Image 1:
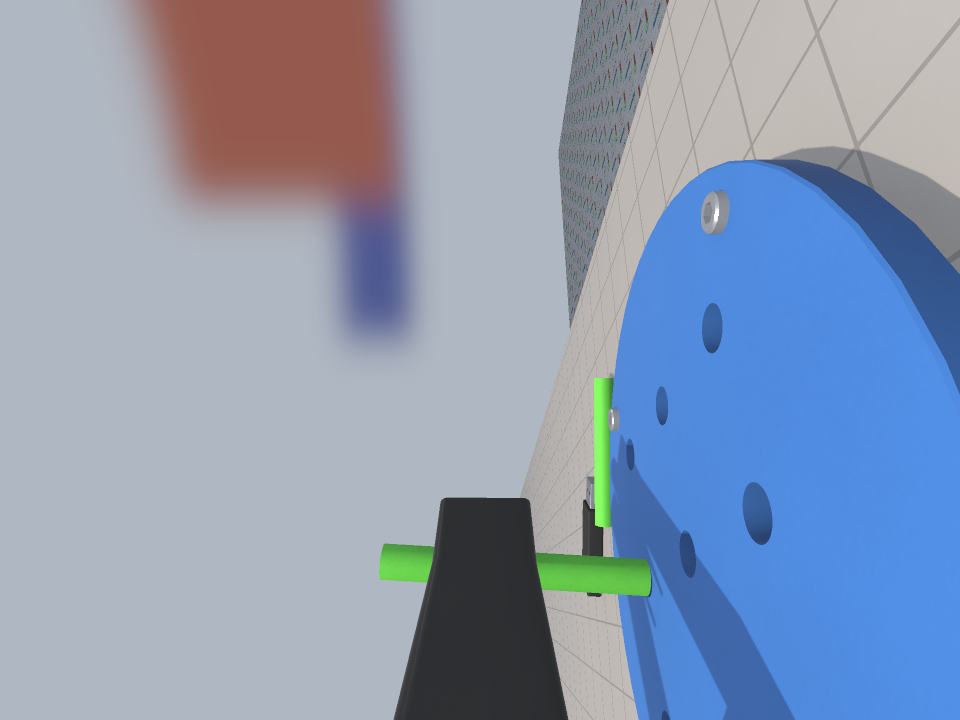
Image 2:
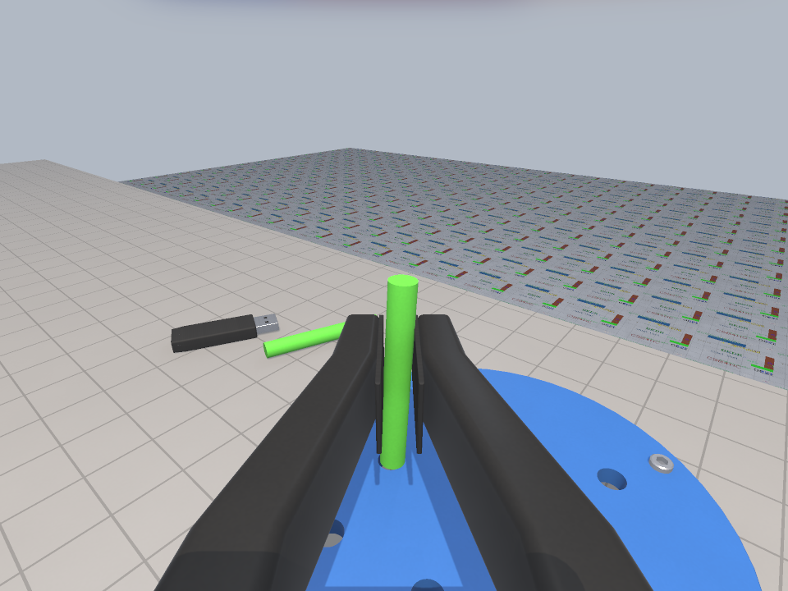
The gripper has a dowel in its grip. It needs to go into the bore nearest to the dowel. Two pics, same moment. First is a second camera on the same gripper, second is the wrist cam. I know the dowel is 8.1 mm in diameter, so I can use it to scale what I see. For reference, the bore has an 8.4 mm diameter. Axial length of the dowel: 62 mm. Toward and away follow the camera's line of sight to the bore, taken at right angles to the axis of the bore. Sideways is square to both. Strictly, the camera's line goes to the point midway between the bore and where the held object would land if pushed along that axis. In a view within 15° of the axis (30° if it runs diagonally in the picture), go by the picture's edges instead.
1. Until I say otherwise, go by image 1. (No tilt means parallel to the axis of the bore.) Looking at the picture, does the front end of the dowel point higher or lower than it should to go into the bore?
lower
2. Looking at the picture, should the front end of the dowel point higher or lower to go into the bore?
higher
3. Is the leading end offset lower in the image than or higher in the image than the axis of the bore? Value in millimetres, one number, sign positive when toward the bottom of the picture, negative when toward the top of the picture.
0
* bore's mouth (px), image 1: (646, 577)
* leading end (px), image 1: (645, 577)
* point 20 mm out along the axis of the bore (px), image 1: (561, 577)
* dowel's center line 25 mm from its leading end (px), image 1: (538, 570)
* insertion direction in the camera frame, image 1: [1.00, 0.00, -0.02]
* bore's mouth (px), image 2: (390, 459)
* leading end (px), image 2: (392, 459)
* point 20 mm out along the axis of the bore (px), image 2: (390, 410)
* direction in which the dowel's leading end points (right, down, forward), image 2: [-0.05, 0.91, 0.41]
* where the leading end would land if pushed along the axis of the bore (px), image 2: (392, 460)
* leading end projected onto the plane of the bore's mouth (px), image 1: (647, 577)
